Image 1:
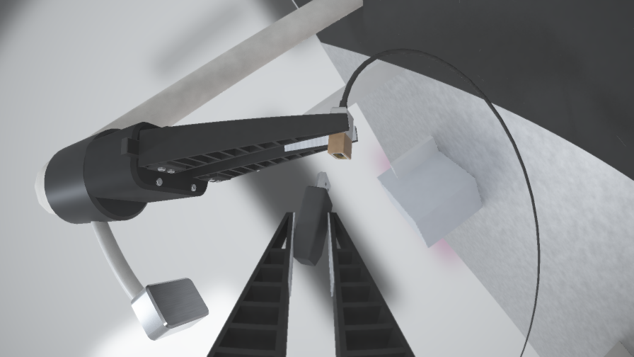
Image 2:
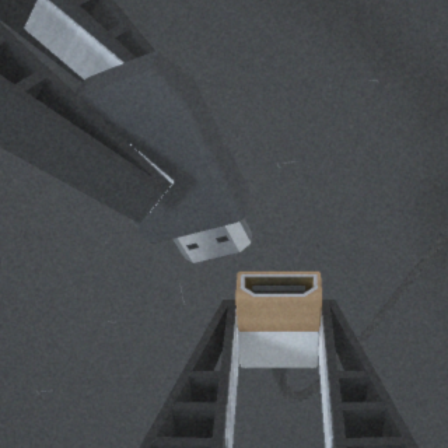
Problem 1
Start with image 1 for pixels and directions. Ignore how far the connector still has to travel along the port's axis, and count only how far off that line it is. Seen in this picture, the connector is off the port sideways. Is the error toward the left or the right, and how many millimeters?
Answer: Toward the left, 7 mm
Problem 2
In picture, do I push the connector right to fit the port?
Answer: Yes
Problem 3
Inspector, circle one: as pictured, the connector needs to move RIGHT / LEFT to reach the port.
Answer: Right
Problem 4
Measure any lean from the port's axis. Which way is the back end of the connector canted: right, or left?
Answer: It's canted left.
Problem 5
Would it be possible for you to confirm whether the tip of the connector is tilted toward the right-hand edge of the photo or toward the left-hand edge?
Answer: It is tilted toward the right-hand edge.
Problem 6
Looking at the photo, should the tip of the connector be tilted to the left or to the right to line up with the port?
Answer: To the left.
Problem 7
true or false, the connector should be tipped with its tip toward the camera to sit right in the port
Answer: true
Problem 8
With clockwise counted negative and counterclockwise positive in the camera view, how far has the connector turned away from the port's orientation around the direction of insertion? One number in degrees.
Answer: -4°
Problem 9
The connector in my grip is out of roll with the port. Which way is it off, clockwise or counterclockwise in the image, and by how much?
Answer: Clockwise, by 4°.
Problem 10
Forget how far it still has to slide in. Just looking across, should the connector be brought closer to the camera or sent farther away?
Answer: farther away
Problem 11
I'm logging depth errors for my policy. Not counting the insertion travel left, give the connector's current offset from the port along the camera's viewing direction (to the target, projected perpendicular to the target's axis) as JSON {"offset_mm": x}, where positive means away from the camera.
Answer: {"offset_mm": -10}
